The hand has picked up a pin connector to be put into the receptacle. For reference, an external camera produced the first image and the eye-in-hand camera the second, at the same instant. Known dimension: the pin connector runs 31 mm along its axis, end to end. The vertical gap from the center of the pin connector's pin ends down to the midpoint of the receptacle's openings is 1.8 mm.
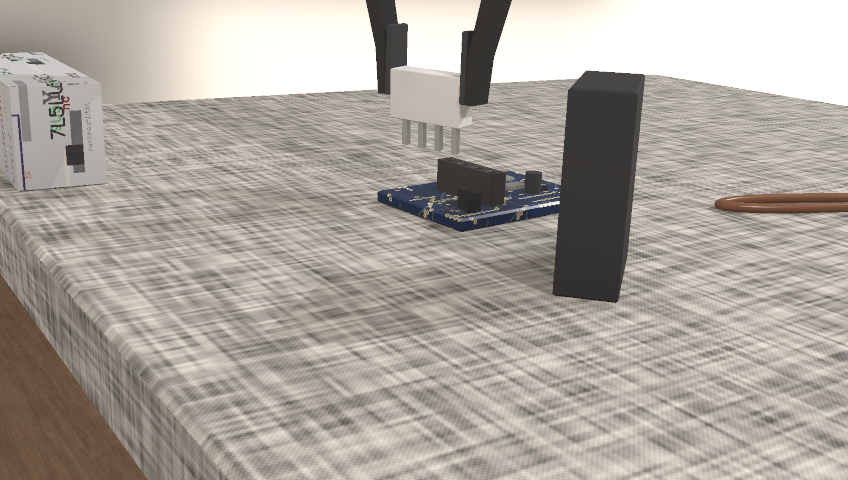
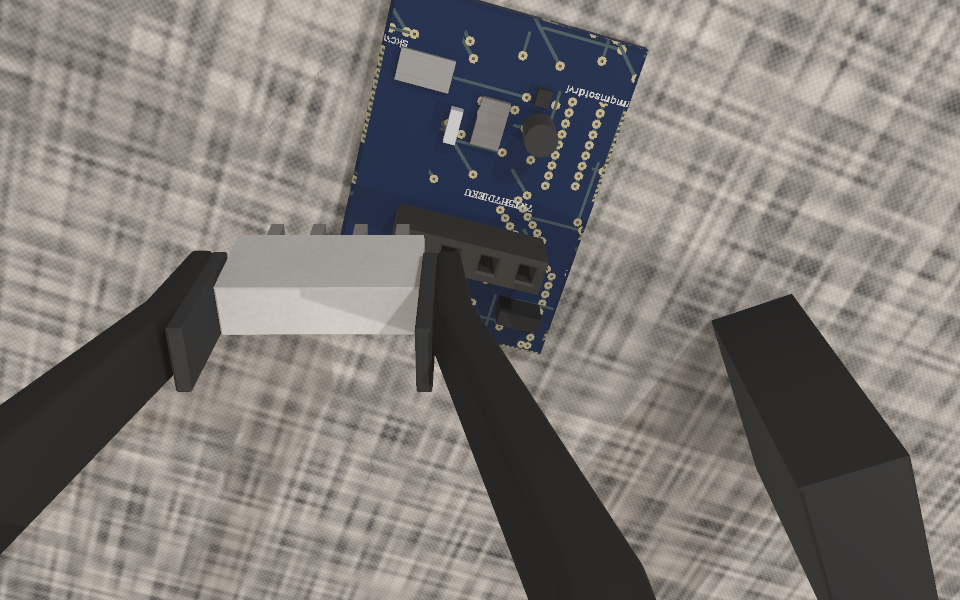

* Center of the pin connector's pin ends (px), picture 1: (430, 148)
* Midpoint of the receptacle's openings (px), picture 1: (471, 165)
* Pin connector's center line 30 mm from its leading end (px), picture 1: (431, 73)
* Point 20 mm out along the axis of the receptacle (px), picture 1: (473, 112)
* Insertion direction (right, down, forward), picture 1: [-0.03, 0.96, 0.29]
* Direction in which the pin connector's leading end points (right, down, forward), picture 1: [-0.01, 0.94, 0.33]
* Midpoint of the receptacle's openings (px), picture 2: (468, 261)
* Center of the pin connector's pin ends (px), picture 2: (340, 229)
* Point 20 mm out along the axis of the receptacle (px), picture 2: (468, 308)
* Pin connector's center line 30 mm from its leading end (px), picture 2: (319, 310)
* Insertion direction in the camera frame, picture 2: [-0.01, -0.46, 0.89]
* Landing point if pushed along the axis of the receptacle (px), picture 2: (342, 226)
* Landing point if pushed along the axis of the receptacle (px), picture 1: (430, 153)

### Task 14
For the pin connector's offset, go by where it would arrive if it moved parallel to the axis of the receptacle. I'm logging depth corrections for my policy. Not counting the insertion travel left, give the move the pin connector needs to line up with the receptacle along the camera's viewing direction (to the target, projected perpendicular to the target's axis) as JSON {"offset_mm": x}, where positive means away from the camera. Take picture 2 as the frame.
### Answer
{"offset_mm": 3}

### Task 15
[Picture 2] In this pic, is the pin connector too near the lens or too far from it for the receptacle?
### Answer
Too near

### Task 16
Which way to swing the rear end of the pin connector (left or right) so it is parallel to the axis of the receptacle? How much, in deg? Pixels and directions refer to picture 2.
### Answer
Left, 1.1°

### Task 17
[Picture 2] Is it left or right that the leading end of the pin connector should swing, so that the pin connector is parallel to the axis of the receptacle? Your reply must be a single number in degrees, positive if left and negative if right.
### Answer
-1.1

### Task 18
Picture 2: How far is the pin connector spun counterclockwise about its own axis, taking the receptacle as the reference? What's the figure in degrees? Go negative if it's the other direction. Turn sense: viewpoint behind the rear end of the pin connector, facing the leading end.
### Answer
14.8

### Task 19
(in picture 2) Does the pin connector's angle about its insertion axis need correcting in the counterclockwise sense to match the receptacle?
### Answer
No.

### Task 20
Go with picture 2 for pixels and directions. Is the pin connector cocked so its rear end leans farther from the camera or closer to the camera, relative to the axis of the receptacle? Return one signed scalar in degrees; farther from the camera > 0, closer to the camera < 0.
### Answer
2.9

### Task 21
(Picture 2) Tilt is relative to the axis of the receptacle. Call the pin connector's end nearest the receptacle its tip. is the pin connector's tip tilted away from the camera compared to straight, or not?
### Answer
no

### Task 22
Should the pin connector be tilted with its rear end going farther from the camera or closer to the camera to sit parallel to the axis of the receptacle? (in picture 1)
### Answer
Farther

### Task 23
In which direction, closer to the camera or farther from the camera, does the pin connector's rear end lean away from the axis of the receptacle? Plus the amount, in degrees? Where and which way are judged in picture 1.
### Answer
Closer, 2.8°
